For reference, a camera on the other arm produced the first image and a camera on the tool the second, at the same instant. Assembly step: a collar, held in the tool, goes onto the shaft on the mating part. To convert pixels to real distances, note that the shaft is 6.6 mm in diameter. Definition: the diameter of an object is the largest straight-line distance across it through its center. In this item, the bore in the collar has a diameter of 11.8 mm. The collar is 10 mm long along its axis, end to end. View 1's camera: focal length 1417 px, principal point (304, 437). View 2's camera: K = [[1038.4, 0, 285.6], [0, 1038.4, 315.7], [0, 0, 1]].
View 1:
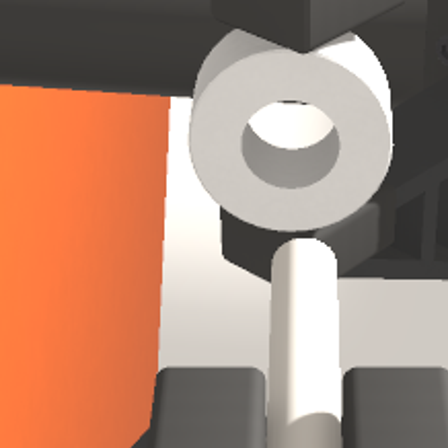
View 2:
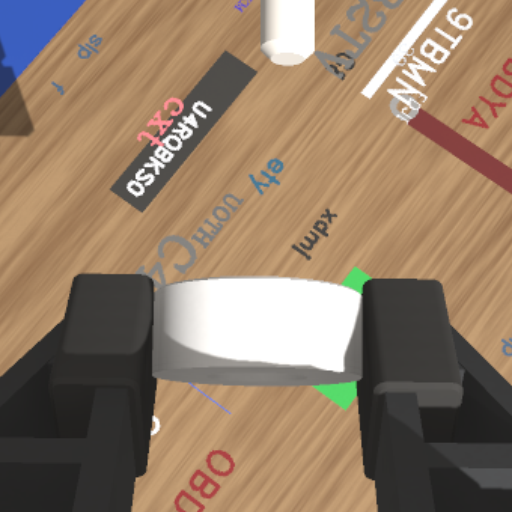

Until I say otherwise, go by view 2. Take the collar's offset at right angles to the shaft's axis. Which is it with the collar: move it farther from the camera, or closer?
Move it closer to the camera, 1.6 mm.
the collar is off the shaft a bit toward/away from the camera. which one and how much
away, 1.6 mm
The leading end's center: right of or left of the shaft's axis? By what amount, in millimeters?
left, 3.2 mm
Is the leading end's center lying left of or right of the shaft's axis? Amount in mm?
left, 3.2 mm
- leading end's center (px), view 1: (290, 145)
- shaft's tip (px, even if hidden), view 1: (304, 258)
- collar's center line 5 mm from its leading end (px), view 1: (291, 125)
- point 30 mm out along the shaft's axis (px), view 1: (304, 115)
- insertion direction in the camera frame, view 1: [0.00, 0.66, -0.75]
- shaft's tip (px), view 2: (287, 59)
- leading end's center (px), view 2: (258, 295)
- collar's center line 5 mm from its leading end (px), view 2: (257, 337)
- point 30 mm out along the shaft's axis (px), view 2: (285, 305)
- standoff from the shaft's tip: 28.5 mm
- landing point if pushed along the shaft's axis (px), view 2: (261, 63)
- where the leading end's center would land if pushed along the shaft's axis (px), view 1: (288, 283)
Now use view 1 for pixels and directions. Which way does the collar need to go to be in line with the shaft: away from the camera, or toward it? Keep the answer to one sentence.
It needs to go toward the camera.
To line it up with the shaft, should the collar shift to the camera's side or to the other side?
the camera's side
